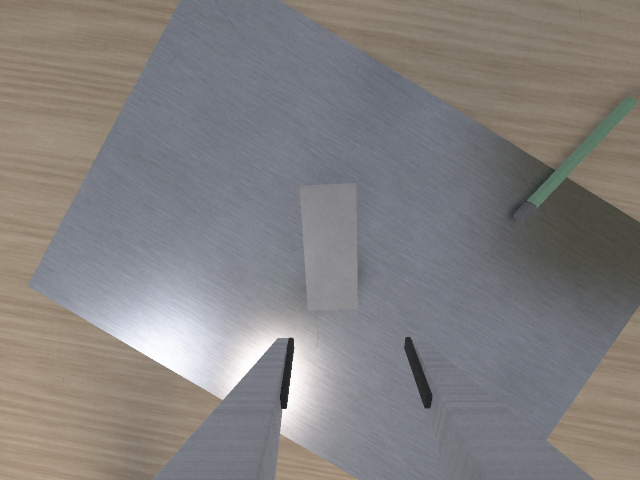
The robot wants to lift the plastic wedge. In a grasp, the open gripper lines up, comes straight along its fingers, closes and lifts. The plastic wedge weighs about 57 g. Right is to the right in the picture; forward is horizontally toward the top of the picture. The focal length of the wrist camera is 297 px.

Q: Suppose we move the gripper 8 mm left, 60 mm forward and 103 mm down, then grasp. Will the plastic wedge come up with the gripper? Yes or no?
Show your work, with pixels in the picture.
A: Open fingertips: (297, 212) and (359, 211)
Their height above the table: 16 mm
Way in: clear.
The fingers overlap it by 7 mm from their tips.
Width at the pads: 41 mm
Once gripped, the pads press on it head-on.
Weight: about 57 g
Center of mass: (329, 233)
The pads can hold that.
Answer: Yes

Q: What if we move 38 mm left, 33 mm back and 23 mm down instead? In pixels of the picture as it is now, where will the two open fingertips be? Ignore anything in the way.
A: (227, 385) and (319, 384)

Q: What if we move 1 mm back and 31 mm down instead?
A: (300, 321) and (389, 320)

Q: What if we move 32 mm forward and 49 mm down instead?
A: (302, 256) and (383, 255)

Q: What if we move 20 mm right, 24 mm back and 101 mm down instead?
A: (332, 319) and (394, 318)

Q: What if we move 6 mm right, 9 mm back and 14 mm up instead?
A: (305, 378) and (428, 378)

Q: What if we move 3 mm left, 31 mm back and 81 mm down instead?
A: (301, 339) and (368, 338)

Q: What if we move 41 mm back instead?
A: (294, 432) and (402, 432)

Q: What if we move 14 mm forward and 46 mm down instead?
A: (302, 287) and (383, 286)
